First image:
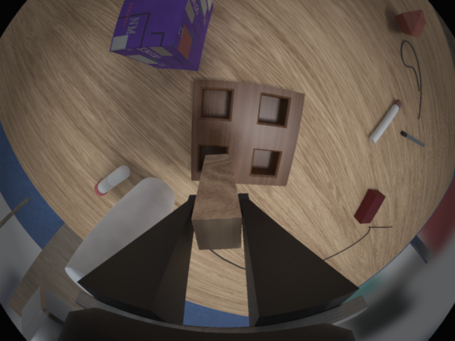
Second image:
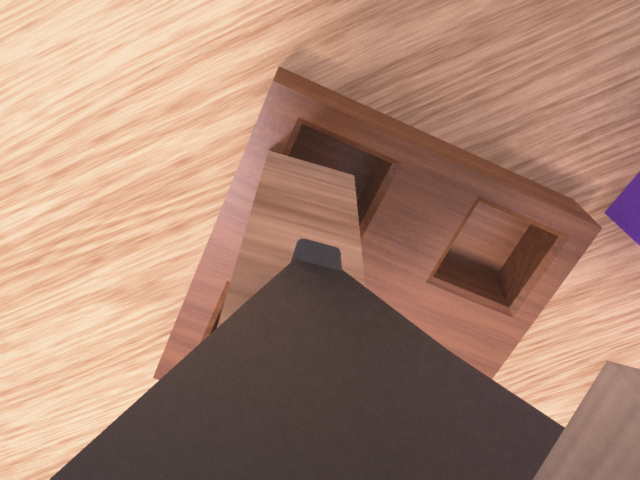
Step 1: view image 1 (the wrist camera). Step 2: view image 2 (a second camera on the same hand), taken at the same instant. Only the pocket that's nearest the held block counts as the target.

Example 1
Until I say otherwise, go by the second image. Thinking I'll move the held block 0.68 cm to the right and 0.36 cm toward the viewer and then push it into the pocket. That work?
No. Turn the held block 7° clockwise, as seen from its rear end. Then make that move, and slide it straight in.
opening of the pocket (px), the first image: (212, 159)
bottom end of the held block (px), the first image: (218, 165)
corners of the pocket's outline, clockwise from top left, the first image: (199, 146), (226, 147), (224, 173), (198, 171)
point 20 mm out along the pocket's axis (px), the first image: (210, 169)
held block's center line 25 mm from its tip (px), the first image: (218, 178)
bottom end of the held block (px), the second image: (299, 201)
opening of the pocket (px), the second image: (327, 189)
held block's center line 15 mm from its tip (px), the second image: (296, 229)
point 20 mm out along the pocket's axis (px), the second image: (327, 223)
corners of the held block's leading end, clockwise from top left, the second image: (268, 150), (354, 175), (328, 249), (247, 227)
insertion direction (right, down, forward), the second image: [0.00, -0.43, 0.90]
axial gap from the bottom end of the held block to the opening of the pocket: 0.04 cm
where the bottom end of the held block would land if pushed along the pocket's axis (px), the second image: (299, 201)
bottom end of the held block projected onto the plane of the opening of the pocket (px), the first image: (218, 165)
